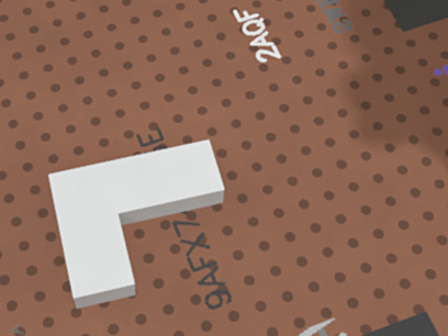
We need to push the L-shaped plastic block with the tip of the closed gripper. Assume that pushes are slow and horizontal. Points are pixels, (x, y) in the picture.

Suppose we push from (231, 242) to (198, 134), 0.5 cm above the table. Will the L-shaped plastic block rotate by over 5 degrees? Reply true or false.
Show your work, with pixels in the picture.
In the picture, it goes mostly up.
The center of mass is at (124, 210).
The push's line passes right of the center of mass.
Pushing up, right of the center of mass, turns it counterclockwise.
Answer: true
